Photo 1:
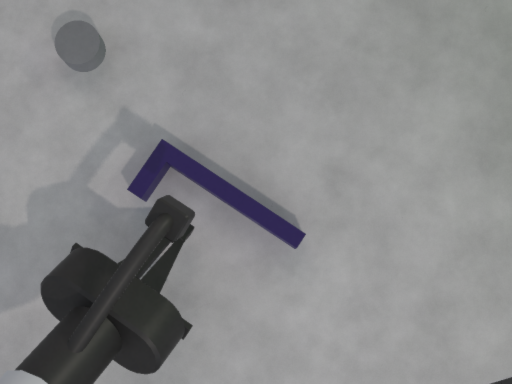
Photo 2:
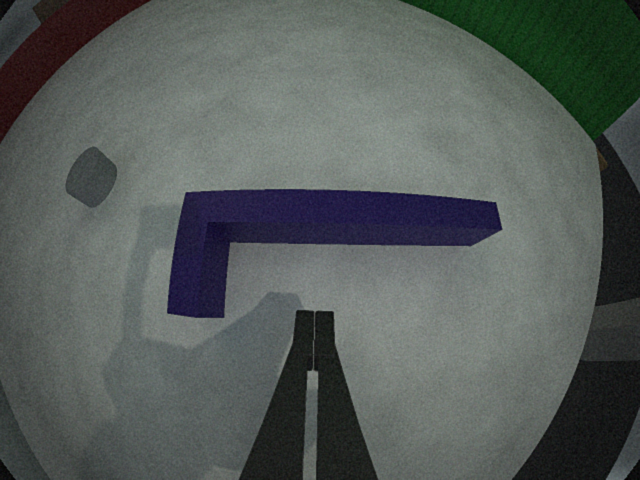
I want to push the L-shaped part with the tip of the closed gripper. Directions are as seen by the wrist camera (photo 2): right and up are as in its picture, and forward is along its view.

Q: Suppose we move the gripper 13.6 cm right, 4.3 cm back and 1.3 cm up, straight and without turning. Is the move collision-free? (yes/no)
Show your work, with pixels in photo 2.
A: Path of the gripper's tip: (314, 319) to (598, 285)
Height above the table: 2.2 cm to 7.0 cm
Nothing is in the way.
Answer: yes

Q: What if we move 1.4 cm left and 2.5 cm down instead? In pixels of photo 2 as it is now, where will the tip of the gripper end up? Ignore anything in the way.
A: (285, 368)
